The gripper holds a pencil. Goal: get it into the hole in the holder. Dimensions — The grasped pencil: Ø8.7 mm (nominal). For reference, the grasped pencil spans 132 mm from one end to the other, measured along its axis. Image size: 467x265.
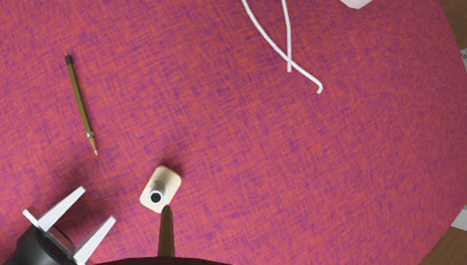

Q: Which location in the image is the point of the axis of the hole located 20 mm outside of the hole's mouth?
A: [154, 202]
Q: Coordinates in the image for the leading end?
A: [166, 204]
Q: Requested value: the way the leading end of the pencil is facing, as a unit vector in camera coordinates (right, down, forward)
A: [0.00, -0.02, 1.00]
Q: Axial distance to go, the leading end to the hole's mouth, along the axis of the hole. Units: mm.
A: Hard to tell from nearly end-on: probably 11 to 37 mm. A look from the side would settle it.
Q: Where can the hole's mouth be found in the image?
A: [155, 197]
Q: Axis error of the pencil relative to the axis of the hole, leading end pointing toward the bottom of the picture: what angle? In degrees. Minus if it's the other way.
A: 0
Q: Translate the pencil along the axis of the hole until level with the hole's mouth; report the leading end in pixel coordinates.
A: [167, 198]
